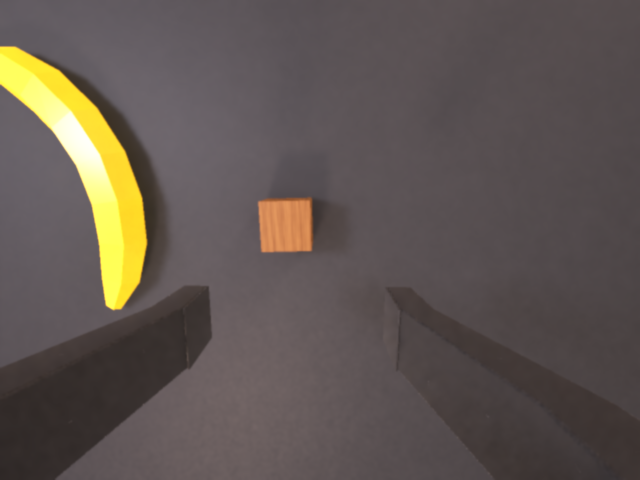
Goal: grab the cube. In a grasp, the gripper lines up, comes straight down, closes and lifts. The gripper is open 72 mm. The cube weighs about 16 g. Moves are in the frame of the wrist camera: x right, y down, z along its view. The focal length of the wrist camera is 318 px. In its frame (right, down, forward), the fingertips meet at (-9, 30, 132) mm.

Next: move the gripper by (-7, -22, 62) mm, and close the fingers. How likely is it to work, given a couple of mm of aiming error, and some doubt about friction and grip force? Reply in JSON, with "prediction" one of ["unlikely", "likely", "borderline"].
{"prediction": "likely"}

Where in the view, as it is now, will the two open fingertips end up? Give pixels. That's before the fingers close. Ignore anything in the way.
(234, 252) and (352, 253)

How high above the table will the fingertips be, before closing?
24 mm
